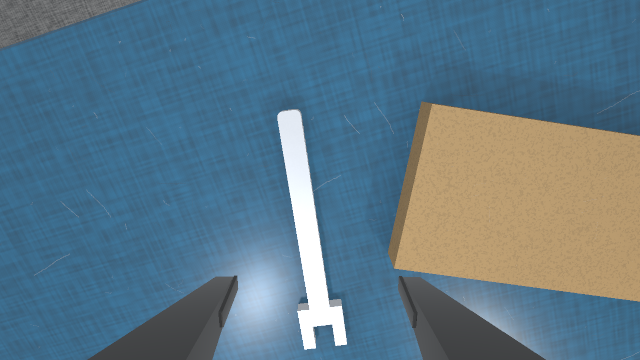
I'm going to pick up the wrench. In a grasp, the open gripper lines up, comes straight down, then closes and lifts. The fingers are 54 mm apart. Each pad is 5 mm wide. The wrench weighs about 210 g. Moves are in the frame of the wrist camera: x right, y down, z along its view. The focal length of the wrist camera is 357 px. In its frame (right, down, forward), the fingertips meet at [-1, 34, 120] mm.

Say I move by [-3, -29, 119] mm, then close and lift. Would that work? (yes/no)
yes
